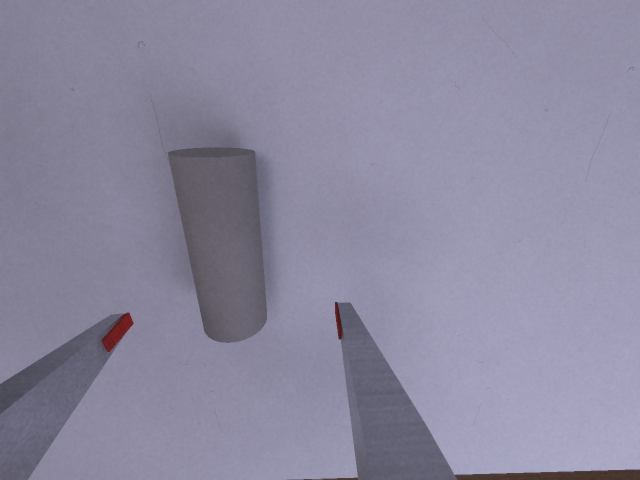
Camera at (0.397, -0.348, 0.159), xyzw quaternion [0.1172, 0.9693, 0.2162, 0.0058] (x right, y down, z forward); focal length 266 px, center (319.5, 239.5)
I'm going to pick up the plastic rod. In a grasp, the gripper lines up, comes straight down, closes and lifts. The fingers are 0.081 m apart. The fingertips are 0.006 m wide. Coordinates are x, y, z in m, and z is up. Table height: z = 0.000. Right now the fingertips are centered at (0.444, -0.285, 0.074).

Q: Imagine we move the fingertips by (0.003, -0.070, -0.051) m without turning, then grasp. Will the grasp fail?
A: Yes.

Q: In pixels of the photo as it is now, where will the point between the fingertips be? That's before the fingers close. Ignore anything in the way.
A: (200, 125)
